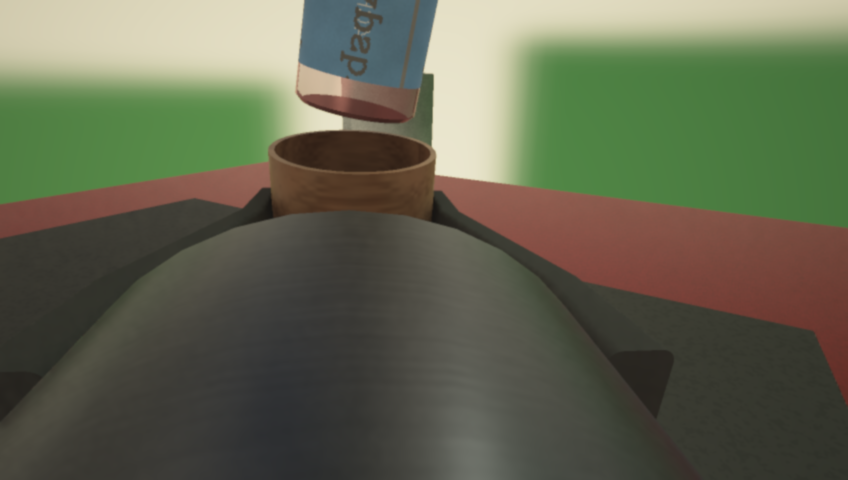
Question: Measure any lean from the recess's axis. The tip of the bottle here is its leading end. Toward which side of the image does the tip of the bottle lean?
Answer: Left
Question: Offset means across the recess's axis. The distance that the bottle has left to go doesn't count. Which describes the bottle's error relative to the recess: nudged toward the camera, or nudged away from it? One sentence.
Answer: It's nudged away from the camera.
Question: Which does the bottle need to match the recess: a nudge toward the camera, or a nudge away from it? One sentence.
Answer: It needs a nudge toward the camera.
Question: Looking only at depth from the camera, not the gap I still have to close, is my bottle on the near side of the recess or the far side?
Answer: It's on the far side.
